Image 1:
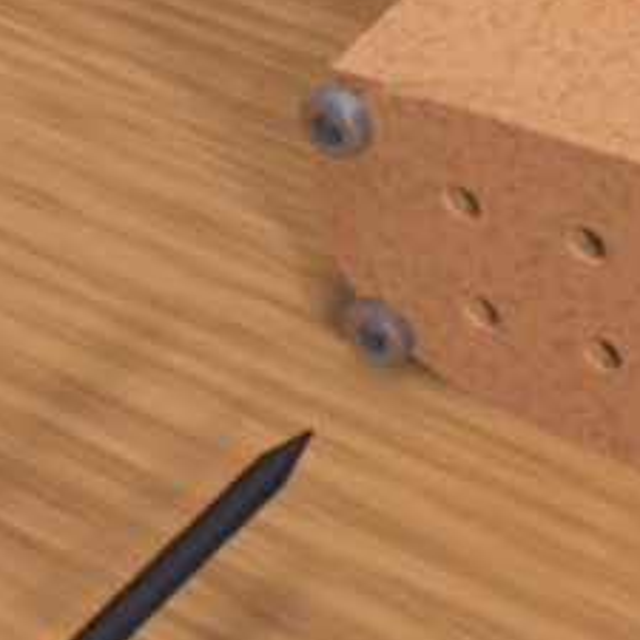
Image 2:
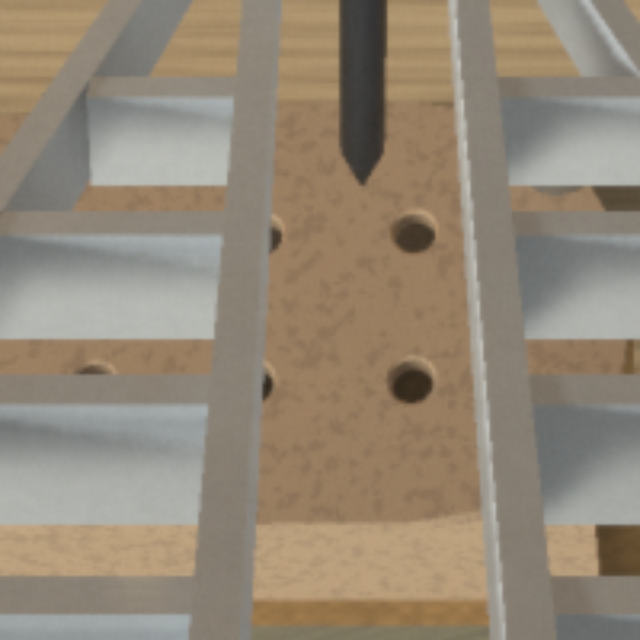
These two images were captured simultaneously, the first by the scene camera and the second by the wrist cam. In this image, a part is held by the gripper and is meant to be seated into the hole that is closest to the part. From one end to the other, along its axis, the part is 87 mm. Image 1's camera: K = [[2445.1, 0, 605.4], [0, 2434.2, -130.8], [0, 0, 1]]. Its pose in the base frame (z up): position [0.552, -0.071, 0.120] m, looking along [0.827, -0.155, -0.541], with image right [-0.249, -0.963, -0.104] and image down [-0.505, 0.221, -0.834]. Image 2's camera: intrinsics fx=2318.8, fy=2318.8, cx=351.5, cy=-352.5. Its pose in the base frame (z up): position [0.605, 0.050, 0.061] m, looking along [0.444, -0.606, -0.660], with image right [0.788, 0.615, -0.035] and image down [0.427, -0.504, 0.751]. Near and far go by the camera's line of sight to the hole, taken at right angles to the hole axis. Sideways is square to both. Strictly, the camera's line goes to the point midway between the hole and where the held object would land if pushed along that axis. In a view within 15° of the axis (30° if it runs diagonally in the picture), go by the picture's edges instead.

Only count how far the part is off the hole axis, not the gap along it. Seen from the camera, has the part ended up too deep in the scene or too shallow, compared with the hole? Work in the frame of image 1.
Too deep
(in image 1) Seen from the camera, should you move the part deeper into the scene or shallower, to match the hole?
Shallower
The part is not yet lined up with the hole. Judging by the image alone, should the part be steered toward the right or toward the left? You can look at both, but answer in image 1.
Toward the left
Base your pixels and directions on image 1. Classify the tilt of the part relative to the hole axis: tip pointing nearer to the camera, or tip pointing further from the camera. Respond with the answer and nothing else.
nearer
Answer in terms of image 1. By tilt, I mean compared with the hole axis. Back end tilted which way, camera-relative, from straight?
Away from the camera.
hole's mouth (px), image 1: (461,203)
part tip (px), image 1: (312,430)
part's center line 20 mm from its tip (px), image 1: (131,608)
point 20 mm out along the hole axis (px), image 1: (321,354)
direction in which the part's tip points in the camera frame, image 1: [0.60, -0.52, 0.61]
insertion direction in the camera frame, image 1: [0.52, -0.51, 0.69]
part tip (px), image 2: (362,182)
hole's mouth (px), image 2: (411,379)
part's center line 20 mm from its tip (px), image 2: (363,19)
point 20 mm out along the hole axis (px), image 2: (387,261)
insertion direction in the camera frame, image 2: [0.11, 0.66, 0.74]
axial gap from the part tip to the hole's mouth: 24.3 mm
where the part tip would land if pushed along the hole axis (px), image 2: (394,332)
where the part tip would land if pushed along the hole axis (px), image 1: (481,242)
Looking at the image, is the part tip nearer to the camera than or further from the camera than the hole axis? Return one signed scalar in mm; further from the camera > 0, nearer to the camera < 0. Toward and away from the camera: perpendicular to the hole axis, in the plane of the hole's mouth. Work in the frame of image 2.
4.1
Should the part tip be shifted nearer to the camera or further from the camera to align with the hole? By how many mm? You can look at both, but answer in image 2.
nearer, 4.1 mm
